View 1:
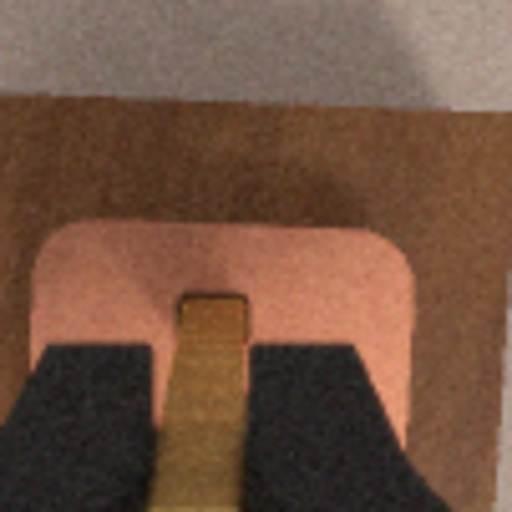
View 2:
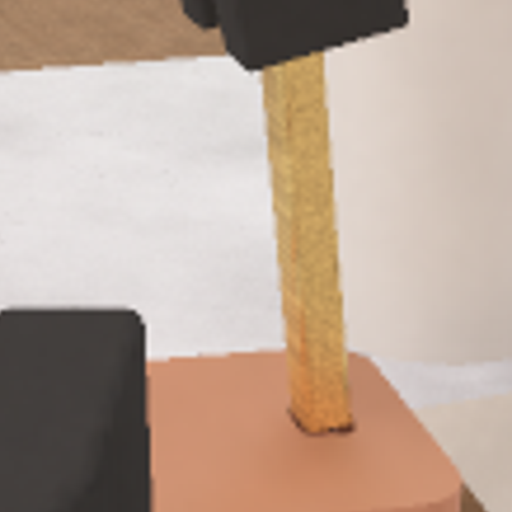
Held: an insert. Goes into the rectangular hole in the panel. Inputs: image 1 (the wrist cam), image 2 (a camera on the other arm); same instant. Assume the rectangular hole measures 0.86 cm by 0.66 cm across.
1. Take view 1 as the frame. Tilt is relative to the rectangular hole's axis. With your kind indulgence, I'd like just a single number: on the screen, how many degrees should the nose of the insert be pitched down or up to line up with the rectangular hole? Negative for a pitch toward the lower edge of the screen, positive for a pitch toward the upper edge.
-6.7°
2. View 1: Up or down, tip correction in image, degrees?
Down 6.7°
